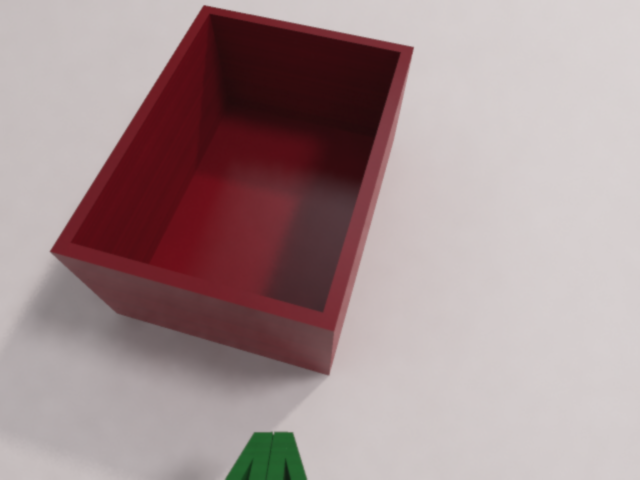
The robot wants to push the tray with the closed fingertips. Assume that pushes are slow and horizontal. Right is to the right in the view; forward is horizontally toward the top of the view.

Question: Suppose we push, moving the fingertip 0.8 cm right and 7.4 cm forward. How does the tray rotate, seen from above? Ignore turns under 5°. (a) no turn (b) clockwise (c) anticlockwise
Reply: c

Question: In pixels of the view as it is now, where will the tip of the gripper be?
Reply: (309, 184)

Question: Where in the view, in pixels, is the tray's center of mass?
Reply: (265, 190)

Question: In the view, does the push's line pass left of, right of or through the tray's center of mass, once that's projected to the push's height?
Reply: Right of it
